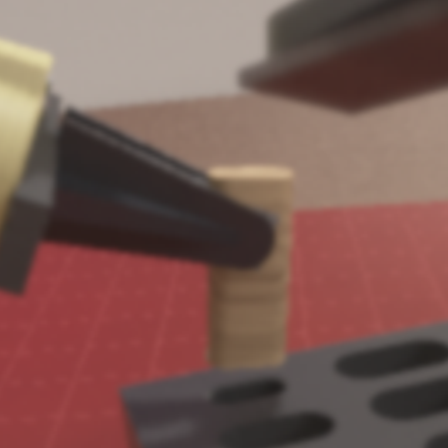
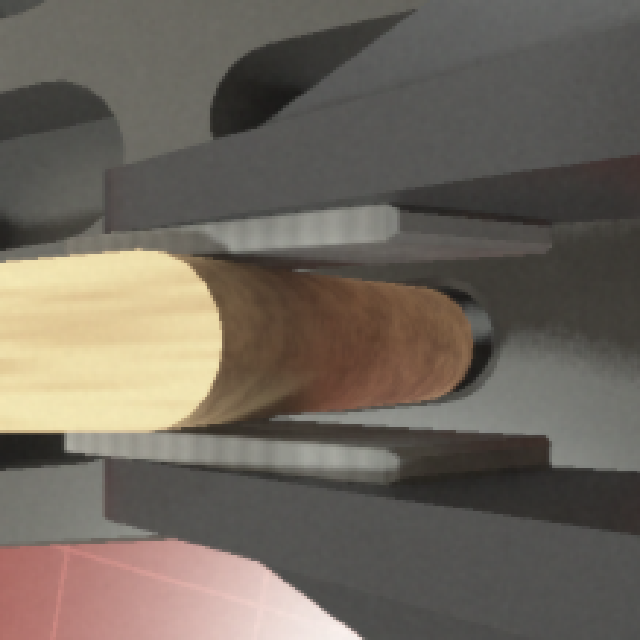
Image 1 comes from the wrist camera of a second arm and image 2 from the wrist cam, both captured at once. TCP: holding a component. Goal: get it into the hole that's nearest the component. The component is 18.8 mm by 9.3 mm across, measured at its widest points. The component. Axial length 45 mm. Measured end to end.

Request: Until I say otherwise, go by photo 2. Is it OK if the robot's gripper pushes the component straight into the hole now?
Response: Not yet. Tilt the component's back end 7° to the right, pivoting on its tip. Twist it 5° anticlockwise, as seen from its back end. Then push it straight in.
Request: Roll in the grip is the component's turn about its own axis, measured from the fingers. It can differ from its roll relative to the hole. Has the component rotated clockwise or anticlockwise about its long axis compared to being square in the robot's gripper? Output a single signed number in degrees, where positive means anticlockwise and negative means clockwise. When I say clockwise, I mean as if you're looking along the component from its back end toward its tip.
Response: 2
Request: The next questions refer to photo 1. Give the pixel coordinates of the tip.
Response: [245, 359]
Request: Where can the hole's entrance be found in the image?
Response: [248, 389]
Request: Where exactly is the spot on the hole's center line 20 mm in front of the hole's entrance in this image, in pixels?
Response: [240, 313]
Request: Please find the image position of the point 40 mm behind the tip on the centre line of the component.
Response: [251, 196]
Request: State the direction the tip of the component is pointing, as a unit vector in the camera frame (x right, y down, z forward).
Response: [-0.02, 0.90, 0.43]
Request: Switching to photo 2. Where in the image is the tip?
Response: [358, 346]
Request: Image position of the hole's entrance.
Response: [380, 346]
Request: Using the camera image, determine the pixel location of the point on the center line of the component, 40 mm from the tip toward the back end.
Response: [114, 344]
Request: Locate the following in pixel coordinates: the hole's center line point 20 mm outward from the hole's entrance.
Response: [322, 346]
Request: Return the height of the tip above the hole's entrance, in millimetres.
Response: 8.1 mm
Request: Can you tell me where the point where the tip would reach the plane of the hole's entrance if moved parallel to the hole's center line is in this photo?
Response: [379, 346]
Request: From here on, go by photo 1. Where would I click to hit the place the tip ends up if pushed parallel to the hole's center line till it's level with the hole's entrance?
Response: [248, 389]
